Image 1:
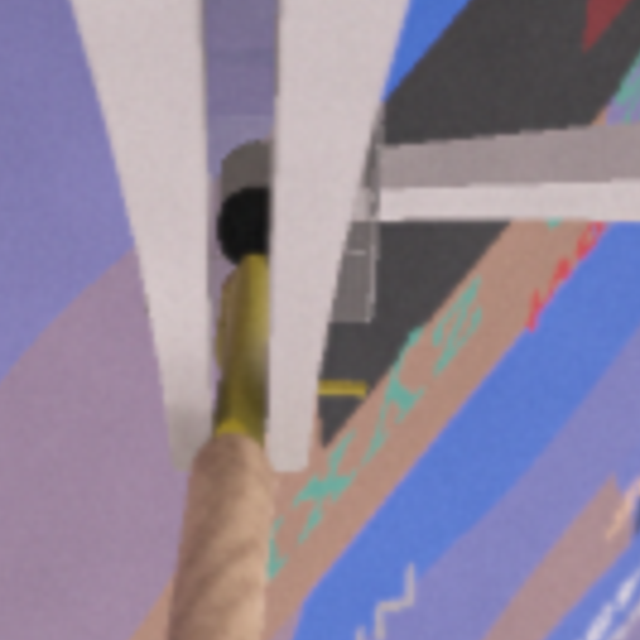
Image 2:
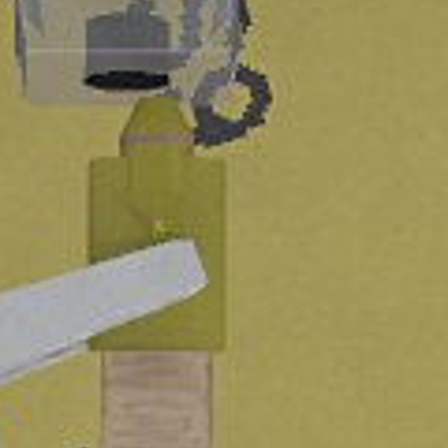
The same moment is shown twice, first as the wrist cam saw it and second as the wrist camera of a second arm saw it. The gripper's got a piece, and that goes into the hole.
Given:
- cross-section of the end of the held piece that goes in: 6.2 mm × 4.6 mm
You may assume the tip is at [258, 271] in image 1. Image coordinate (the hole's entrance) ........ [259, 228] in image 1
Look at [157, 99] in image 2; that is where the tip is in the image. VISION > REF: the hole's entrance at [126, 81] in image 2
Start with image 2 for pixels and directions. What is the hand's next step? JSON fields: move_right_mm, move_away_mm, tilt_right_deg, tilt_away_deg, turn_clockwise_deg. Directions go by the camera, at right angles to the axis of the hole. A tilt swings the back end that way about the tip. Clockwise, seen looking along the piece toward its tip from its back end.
{"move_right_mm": -2.5, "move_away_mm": -0.1, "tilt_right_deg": 0, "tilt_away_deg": -5, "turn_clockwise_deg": 0}

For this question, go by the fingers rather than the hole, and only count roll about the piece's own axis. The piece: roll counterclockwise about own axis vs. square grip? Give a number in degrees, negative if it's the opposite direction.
0.0
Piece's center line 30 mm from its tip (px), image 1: [219, 587]
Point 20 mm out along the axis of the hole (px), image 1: [260, 429]
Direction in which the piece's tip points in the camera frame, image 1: [0.13, -0.80, 0.59]
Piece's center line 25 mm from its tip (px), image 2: [156, 402]
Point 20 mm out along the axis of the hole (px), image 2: [125, 319]
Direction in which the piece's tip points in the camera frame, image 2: [0.02, -0.99, 0.14]
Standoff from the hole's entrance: 1.5 mm
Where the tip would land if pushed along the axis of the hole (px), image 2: [157, 81]
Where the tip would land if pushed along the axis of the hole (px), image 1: [258, 257]
